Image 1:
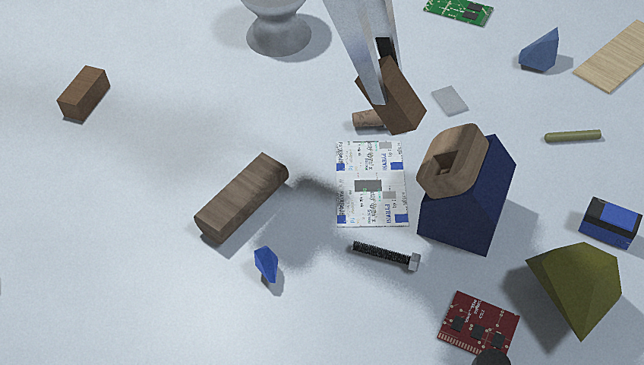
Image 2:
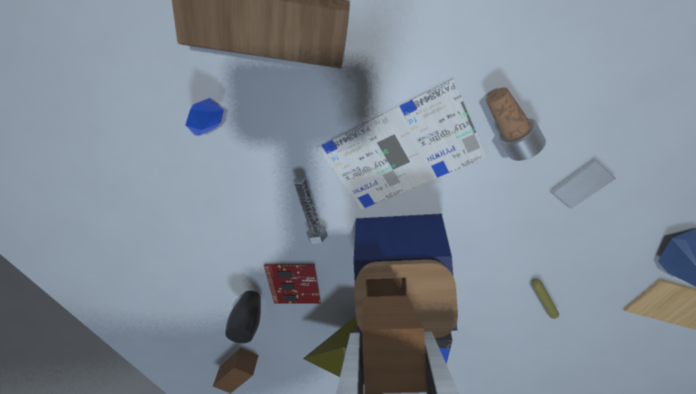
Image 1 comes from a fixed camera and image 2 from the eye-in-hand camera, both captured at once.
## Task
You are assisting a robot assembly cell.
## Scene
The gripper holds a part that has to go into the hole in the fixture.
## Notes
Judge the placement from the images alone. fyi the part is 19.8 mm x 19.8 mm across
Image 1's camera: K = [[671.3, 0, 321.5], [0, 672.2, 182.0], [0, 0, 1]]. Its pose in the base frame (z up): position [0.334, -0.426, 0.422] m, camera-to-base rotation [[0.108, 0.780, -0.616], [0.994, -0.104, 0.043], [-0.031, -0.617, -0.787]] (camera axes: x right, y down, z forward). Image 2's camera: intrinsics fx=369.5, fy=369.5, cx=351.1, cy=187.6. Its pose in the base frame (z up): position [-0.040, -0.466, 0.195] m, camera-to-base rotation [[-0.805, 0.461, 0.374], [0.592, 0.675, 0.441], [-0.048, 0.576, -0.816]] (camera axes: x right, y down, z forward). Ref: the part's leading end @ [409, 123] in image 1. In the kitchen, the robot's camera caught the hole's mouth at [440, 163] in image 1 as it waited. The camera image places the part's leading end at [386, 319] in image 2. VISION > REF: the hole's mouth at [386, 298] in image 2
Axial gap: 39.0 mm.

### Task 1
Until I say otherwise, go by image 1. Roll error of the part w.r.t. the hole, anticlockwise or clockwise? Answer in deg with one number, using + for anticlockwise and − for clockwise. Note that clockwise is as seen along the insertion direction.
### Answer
-0.9
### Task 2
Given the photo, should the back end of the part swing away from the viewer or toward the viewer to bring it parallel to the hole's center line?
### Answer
toward
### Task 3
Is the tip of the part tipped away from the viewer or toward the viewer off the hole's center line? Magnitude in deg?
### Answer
toward, 2.9 degrees
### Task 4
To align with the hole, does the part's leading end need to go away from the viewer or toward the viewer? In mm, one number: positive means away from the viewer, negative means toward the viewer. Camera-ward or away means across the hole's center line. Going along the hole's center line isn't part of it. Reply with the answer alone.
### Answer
0
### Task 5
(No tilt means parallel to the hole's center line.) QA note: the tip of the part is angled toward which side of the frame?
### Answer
Left
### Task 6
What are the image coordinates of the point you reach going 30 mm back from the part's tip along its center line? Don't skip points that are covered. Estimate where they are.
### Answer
[385, 88]
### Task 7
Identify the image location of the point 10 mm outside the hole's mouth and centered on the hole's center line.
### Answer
[432, 153]
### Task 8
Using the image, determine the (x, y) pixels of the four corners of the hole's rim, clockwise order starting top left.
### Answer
[432, 155], [458, 149], [448, 172], [422, 177]
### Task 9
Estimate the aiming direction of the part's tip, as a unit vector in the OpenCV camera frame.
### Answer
[0.57, 0.72, 0.40]
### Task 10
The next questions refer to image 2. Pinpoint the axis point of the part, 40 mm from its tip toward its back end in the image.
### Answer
[392, 353]
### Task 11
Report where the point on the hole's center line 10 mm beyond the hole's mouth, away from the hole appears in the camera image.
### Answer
[386, 303]
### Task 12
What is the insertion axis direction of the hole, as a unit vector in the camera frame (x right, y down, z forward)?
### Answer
[0.11, 0.07, 0.99]
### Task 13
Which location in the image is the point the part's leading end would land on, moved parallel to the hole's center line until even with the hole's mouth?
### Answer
[387, 298]
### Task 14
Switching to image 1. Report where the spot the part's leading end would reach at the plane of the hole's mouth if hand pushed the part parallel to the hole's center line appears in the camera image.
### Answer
[440, 163]
